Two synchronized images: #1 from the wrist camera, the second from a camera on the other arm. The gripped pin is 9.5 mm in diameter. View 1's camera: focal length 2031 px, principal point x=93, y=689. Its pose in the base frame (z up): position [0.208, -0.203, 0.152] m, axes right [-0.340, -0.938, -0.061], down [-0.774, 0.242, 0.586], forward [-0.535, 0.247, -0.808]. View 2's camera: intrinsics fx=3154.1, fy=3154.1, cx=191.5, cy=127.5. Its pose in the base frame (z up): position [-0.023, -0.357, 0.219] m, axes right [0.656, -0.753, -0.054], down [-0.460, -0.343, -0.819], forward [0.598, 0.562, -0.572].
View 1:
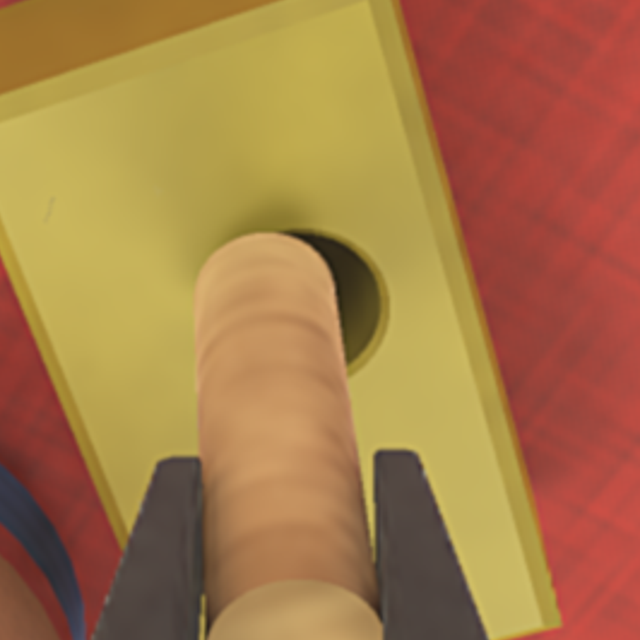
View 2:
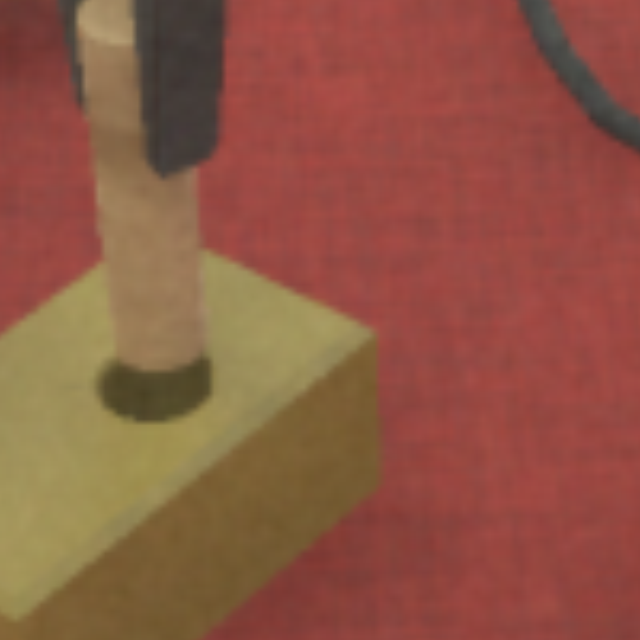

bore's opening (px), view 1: x=300, y=312
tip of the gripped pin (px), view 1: x=263, y=297
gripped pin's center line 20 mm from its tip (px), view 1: x=277, y=453
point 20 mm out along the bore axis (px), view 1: x=307, y=454
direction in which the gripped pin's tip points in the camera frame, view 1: [0.02, -0.62, 0.79]
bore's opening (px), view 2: x=155, y=381
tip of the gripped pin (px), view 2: x=161, y=339
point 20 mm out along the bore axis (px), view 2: x=142, y=218
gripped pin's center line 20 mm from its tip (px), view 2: x=145, y=182
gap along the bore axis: 3 mm
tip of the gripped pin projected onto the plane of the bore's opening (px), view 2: x=162, y=359
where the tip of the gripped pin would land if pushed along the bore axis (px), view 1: x=263, y=281

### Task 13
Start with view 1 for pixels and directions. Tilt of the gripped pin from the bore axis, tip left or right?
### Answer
left

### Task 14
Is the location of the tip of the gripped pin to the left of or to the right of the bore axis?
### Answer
left

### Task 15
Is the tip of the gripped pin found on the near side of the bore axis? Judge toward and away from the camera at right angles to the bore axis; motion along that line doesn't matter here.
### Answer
yes

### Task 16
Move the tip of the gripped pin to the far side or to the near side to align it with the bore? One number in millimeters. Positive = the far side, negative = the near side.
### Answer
+2

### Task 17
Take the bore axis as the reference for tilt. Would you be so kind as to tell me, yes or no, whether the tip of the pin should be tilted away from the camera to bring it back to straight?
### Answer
Yes

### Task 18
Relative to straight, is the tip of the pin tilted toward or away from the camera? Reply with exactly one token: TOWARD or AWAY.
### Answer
TOWARD

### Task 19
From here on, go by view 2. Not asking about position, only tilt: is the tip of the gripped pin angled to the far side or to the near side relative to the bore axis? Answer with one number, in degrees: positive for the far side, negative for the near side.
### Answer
+3

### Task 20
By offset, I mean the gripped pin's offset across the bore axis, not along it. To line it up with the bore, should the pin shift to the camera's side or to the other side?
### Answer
the camera's side
